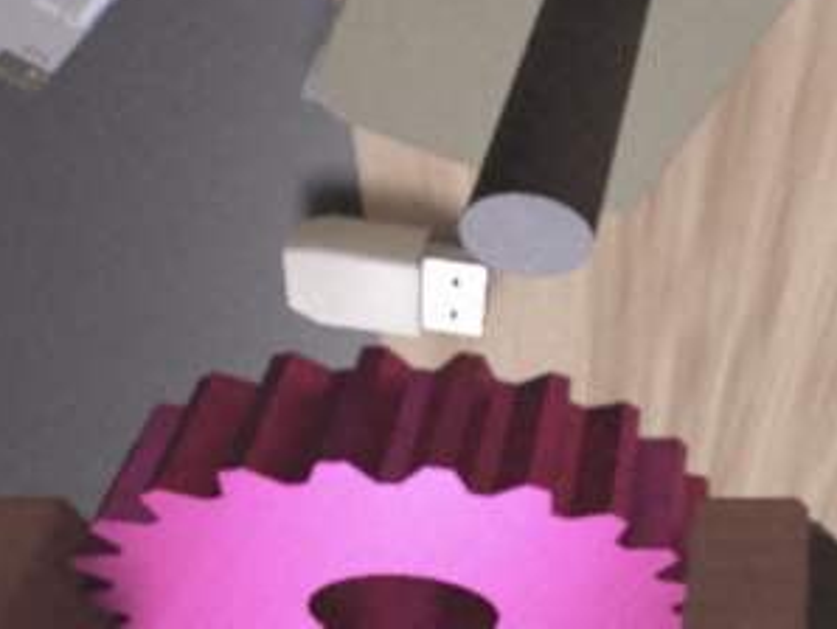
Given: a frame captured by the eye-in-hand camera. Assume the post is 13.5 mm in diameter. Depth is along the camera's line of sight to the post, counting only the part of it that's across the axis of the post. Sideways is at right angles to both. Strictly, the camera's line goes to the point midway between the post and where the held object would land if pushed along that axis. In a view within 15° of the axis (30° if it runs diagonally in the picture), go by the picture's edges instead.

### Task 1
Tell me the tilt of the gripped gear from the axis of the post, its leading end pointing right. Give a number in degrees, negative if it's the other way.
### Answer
-2
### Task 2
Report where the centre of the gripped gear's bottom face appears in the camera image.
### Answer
(435, 502)
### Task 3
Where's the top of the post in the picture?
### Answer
(527, 237)
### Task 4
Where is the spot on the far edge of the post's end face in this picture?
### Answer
(515, 275)
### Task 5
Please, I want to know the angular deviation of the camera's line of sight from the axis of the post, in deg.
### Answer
54°
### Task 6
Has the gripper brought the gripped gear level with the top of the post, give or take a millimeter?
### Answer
No
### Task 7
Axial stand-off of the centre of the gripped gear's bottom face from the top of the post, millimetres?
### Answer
25.9 mm
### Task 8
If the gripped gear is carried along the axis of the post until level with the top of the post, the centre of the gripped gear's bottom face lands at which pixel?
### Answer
(516, 239)
